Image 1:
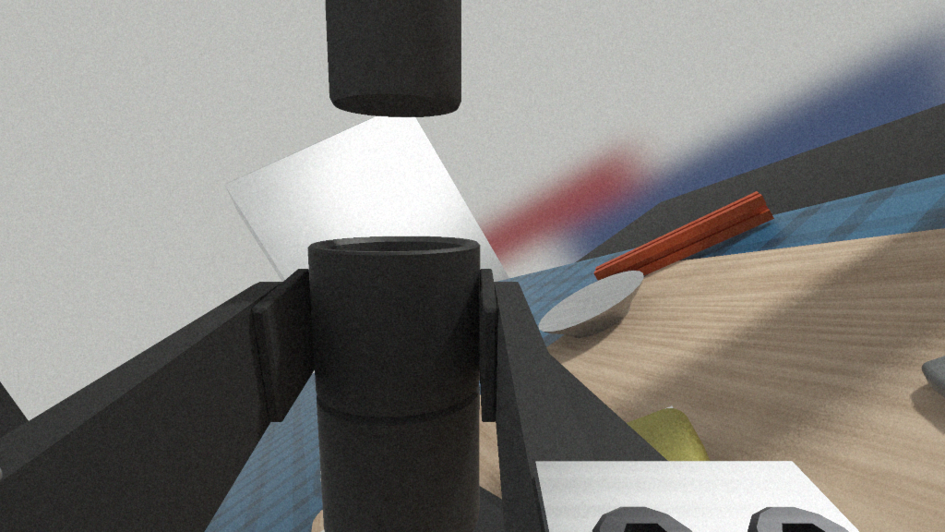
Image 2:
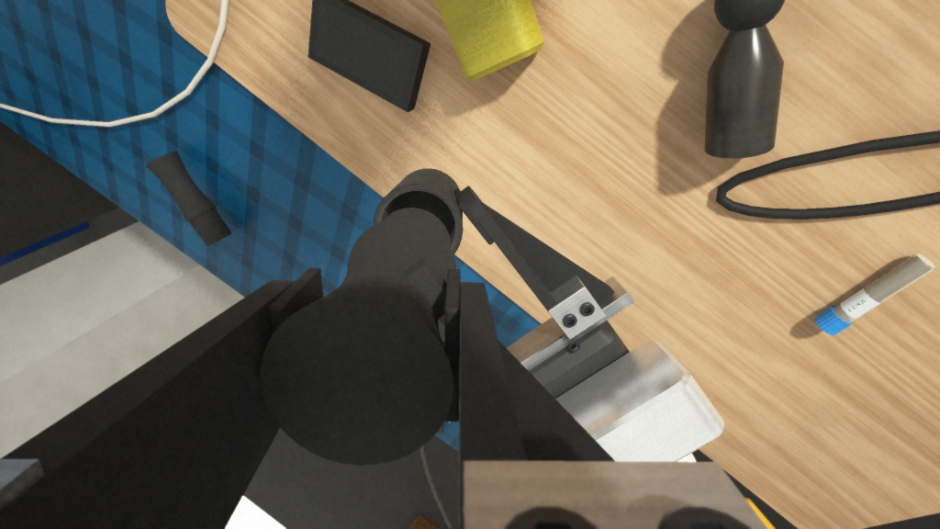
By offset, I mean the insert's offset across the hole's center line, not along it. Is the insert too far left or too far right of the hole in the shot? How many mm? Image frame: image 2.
Right, 0.7 mm
